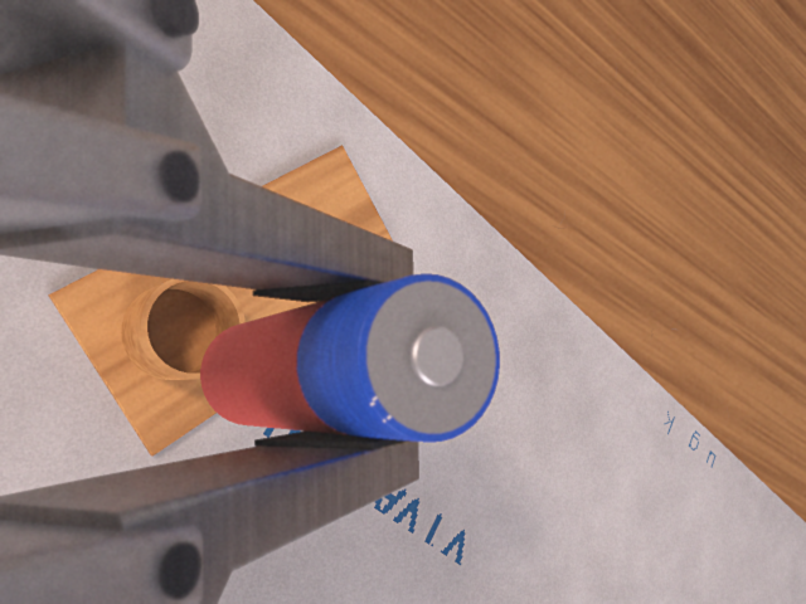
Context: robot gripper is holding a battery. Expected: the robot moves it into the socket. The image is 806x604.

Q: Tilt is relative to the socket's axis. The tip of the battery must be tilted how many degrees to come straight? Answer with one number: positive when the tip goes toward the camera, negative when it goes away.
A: +1.8°
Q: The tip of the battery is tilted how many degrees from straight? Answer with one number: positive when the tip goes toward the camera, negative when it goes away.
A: -1.8°
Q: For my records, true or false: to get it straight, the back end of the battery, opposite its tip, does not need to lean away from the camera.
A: False
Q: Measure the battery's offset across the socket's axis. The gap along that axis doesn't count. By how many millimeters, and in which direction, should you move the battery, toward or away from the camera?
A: 3.2 mm toward the camera
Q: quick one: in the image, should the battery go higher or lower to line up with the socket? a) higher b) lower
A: a
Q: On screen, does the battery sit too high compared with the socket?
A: No
